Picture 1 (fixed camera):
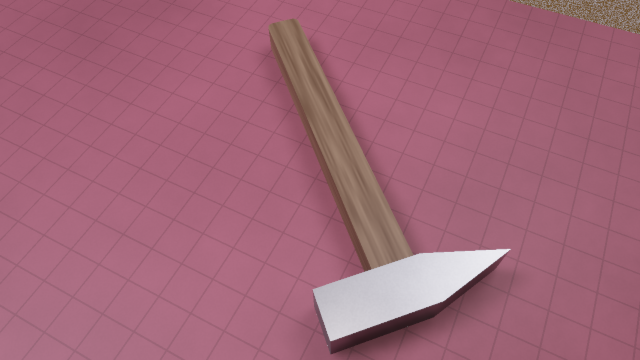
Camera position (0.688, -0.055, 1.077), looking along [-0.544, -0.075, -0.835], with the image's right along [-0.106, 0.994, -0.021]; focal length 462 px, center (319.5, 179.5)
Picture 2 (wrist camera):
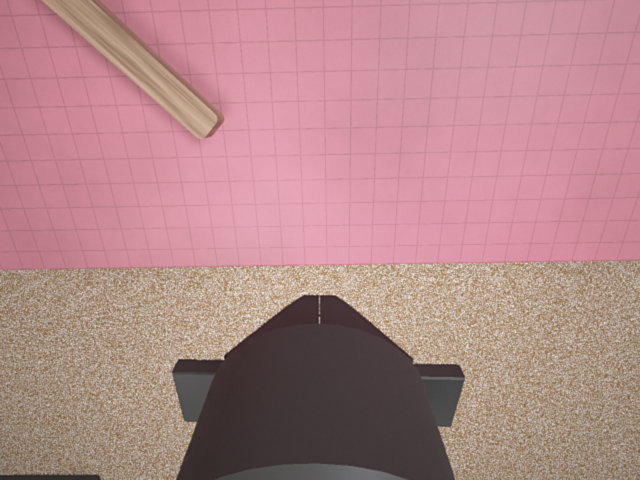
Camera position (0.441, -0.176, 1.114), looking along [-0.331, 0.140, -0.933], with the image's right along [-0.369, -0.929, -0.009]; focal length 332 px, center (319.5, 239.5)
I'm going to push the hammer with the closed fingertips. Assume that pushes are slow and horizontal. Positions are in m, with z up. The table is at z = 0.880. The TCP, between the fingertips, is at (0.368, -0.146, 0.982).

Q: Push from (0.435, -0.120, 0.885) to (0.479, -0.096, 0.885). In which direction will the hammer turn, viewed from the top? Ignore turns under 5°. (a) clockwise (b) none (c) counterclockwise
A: b
